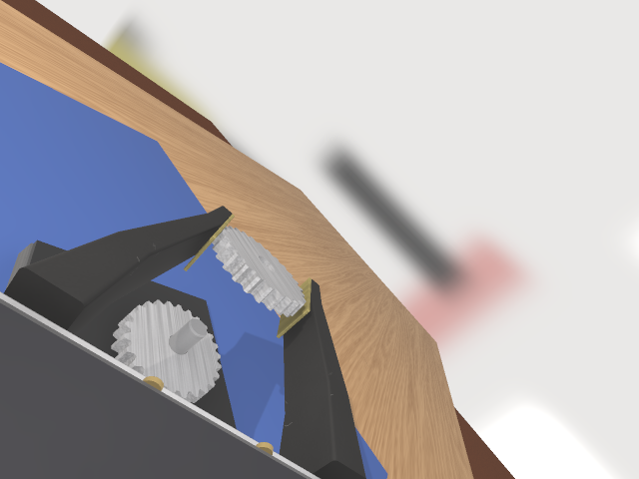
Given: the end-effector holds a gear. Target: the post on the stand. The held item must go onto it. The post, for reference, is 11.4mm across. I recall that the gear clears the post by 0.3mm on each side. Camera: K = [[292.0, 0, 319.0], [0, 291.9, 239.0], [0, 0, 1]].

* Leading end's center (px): [255, 275]
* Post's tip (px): [199, 326]
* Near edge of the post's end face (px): [194, 330]
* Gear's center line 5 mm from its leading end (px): [262, 268]
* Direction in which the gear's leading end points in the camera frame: [-0.70, 0.71, 0.05]
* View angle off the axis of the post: 56°
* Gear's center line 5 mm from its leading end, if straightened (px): [262, 269]
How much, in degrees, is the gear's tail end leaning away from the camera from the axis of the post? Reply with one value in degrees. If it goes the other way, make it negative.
4
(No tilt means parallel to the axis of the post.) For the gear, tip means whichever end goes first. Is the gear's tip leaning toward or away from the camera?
It's leaning toward the camera.
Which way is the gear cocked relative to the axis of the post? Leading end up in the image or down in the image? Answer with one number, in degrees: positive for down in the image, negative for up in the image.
5
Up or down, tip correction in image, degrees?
Up 5°
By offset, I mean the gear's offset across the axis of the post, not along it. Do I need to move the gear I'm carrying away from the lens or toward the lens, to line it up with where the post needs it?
I need to move it toward the lens.
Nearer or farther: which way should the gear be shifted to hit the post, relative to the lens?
Nearer
